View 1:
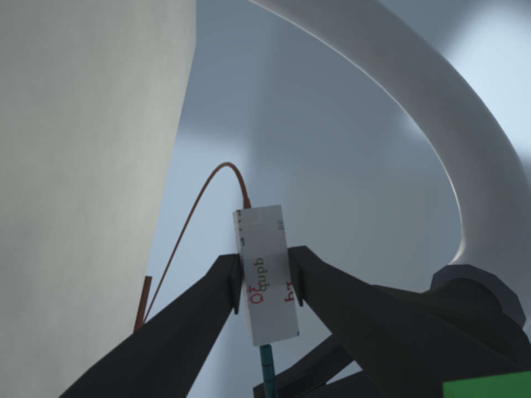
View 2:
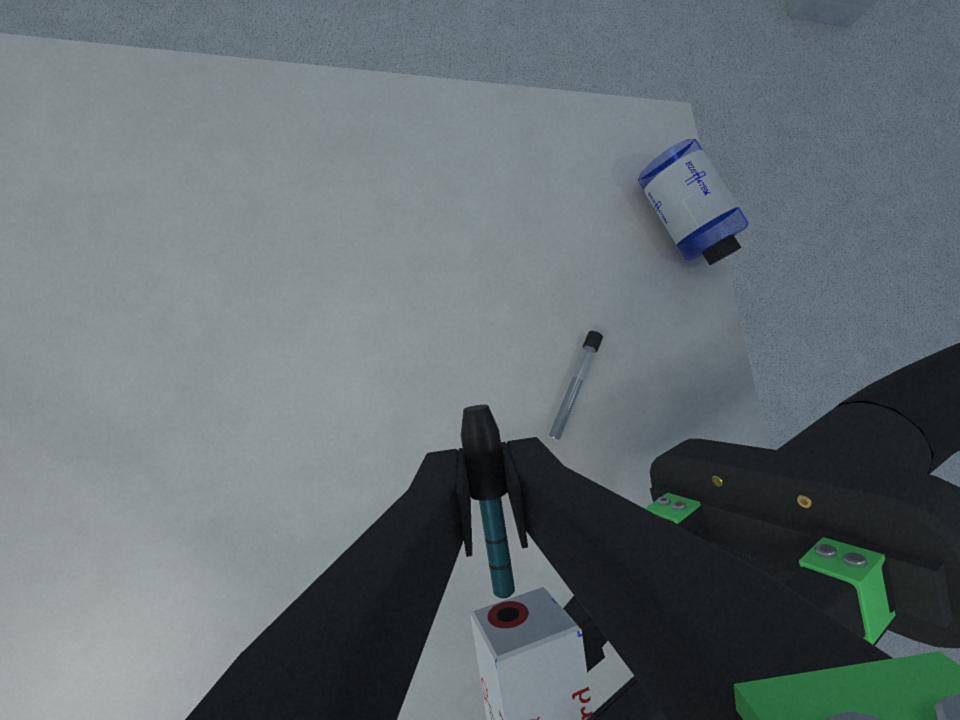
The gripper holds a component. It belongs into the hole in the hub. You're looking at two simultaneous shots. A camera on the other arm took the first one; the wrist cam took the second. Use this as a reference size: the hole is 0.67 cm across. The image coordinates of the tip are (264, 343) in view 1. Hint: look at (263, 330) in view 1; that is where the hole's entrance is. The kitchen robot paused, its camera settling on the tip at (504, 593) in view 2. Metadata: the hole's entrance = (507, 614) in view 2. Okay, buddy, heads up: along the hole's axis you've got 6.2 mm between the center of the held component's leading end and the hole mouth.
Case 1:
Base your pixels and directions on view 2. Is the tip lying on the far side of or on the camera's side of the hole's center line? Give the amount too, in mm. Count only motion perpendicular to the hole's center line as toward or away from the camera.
0.0 mm
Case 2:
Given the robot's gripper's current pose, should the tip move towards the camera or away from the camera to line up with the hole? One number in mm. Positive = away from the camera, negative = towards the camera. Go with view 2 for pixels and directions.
0.0
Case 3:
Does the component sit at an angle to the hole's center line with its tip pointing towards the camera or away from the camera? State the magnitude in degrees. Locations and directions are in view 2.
0 degrees
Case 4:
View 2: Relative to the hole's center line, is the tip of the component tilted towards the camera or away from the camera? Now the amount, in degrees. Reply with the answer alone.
0 degrees
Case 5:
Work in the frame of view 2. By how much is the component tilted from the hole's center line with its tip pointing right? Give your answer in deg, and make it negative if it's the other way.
0
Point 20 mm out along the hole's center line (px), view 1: (268, 371)
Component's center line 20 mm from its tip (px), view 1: (270, 383)
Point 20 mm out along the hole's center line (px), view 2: (498, 547)
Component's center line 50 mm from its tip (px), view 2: (478, 422)
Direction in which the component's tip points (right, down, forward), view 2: [0.15, 0.98, 0.09]
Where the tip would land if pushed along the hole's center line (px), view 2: (507, 614)
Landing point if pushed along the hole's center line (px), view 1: (263, 330)
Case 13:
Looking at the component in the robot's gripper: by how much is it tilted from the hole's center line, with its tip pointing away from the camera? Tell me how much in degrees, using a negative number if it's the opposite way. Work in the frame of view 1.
0
